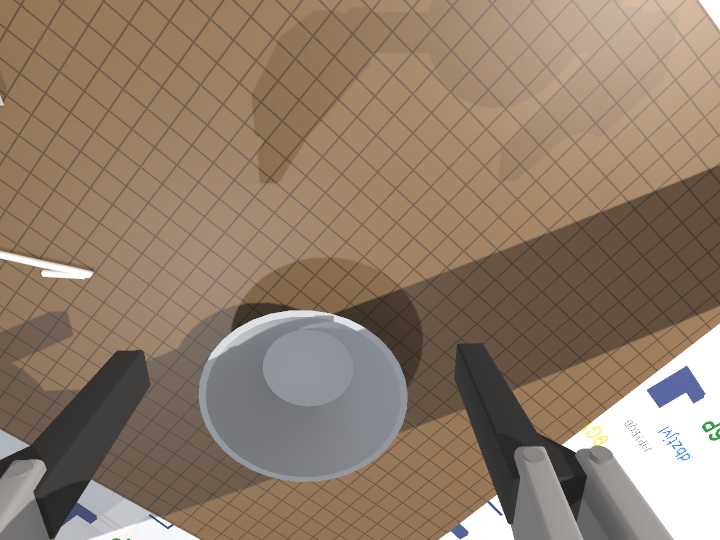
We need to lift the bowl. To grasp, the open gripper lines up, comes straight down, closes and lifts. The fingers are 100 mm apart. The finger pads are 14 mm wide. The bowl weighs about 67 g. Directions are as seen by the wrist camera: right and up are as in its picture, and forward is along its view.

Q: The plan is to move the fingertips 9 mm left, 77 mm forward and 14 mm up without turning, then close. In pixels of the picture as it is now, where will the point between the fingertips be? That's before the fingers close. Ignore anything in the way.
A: [302, 304]

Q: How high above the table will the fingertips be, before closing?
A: 28 mm

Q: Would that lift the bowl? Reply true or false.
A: false
